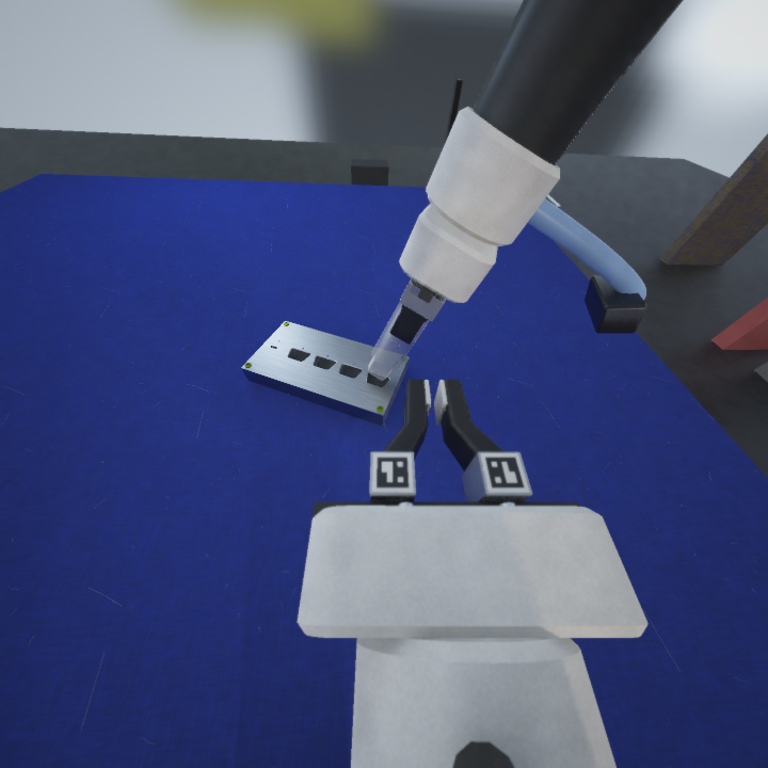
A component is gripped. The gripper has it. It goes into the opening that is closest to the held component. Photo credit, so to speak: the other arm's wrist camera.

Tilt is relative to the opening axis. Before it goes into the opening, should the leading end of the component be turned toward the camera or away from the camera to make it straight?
away
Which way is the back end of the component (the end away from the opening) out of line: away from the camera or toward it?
Away from the camera
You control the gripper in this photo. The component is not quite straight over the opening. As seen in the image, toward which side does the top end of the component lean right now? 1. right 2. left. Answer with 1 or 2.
1
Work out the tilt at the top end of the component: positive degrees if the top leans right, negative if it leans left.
+24°
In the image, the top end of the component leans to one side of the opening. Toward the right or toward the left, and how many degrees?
Toward the right, 24°
